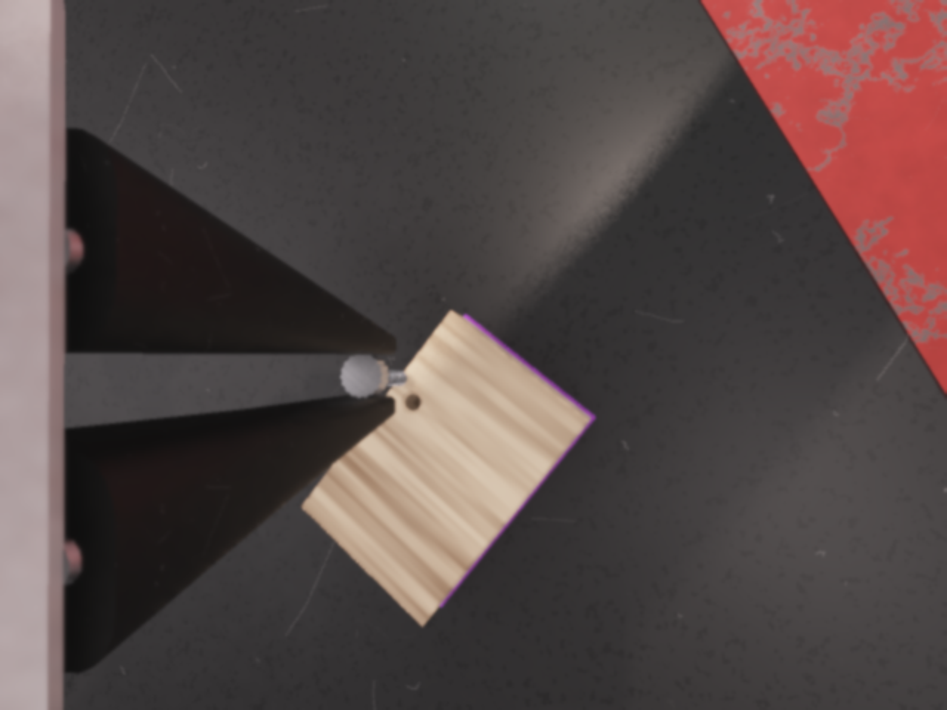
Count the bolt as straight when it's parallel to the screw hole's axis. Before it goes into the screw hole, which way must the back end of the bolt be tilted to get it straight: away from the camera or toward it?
The back end must be tilted 2° away from the camera.
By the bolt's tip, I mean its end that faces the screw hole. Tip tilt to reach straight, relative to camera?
2° toward the camera.
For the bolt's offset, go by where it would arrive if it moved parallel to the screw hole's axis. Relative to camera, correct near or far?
Near
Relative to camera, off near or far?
Far
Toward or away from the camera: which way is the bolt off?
Away from the camera
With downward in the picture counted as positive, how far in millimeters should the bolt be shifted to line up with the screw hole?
+7.9 mm
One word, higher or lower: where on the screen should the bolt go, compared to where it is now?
lower
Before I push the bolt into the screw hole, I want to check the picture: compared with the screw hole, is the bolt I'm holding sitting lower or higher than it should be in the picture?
higher
